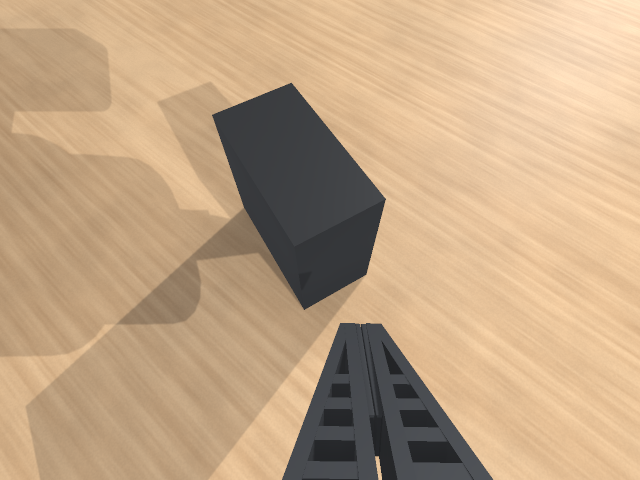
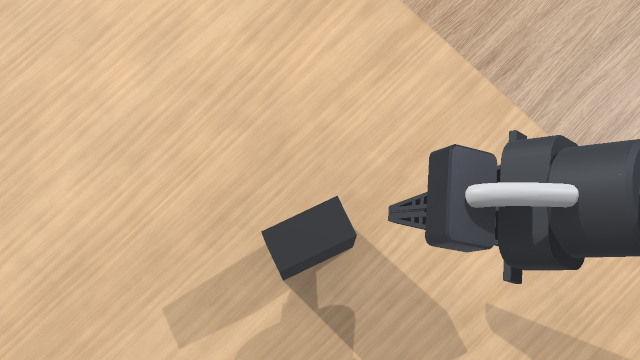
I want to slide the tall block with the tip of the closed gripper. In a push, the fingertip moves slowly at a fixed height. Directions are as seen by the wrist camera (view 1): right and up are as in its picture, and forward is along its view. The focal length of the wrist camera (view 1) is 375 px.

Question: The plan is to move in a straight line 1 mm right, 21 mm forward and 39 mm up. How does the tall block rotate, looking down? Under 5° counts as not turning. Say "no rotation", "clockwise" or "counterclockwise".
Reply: counterclockwise

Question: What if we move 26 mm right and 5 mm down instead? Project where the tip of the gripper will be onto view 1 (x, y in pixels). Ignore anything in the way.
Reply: [451, 358]

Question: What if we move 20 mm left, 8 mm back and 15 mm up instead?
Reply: [288, 289]
